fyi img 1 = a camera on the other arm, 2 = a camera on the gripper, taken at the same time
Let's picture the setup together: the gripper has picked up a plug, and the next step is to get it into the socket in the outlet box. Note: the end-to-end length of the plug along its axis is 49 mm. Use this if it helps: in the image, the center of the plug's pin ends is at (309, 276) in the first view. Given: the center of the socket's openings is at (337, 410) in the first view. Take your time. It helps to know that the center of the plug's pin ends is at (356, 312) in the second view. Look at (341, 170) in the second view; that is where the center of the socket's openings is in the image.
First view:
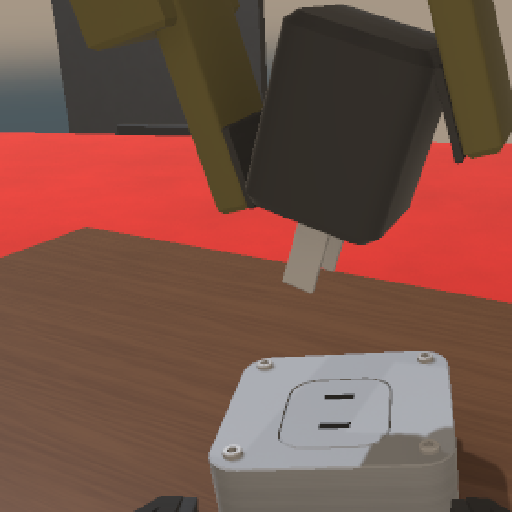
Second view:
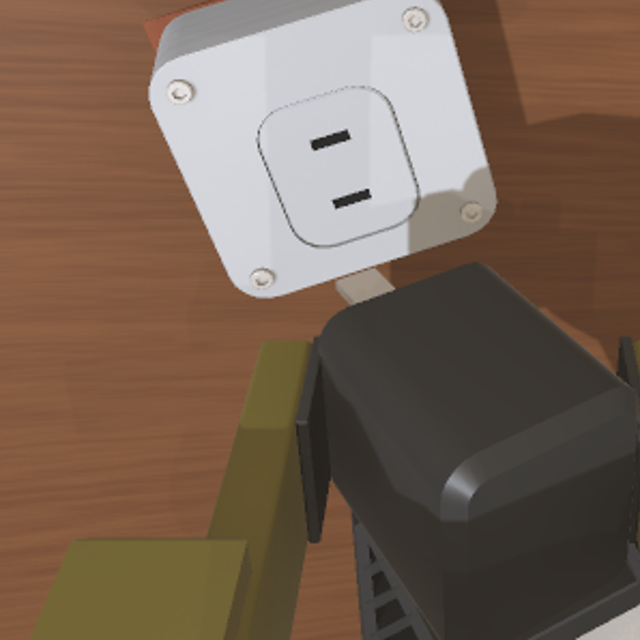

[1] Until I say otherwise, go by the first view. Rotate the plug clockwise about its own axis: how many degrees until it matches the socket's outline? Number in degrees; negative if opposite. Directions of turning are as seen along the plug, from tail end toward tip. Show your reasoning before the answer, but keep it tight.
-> Across its tip, its midline runs from (295, 270) to (323, 282)
Matched to the socket, that would run from (294, 272) to (324, 280)
So it's rolled about 14° clockwise
Answer: -14

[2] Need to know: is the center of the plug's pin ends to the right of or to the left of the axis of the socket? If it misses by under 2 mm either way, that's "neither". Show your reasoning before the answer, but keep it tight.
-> Tip at (309, 276), socket at (337, 410)
Gap along the axis ≈ 34.2 mm
Pushed straight in, it lands at (326, 423)
Its miss has a component of 11.9 px to the left
Scale that way ≈ 4.52 px/mm
Offset = 11.9 / 4.52 = 2.6 mm
Answer: left

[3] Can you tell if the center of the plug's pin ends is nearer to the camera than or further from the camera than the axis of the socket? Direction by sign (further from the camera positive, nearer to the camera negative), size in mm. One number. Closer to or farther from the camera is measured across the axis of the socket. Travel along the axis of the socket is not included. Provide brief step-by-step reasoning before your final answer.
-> The first view: tip at (309, 276), socket at (337, 410)
The second view: tip at (356, 312), socket at (341, 170)
Let g be the gap along the axis, d the offset away from the first view's camera, and s the offset to the right in the first view
s ≈ -2.6 mm
In the first view it looks 27.2 mm out along the axis: 0.87 g + 0.5 d = 27.2
In the second view it looks 21.5 mm out along the axis: 0.49 g - 0.83 d - 0.27 s = 21.5
Solving: g = 34.1 mm, d = -4.9 mm
Answer: -4.9

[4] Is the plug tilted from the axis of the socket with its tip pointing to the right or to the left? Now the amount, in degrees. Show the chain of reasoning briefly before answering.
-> Tip at (309, 276)
30 mm back along its center line: (349, 134)
If it were straight, that would be at (292, 126)
The difference has a component of 56.1 px to the right
At about 5.41 px/mm, that's 56.1 / 5.41 = 10.4 mm
Its tail end leans asin(10.4 / 30) = 20° that way, so its tip points to the left
Answer: left, 20 degrees

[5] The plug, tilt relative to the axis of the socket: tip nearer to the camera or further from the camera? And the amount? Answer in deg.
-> further, 7 degrees

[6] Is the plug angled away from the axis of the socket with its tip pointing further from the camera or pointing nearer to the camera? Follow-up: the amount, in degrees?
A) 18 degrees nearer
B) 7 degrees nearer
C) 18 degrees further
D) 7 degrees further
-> D
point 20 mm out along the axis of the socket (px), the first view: (328, 329)
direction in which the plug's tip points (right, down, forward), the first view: [-0.25, 0.85, 0.46]
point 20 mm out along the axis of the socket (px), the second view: (350, 230)
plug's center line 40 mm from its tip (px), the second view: (506, 481)
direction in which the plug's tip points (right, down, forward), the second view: [-0.54, -0.36, 0.77]
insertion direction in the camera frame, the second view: [-0.19, -0.44, 0.88]
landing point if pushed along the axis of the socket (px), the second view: (339, 196)
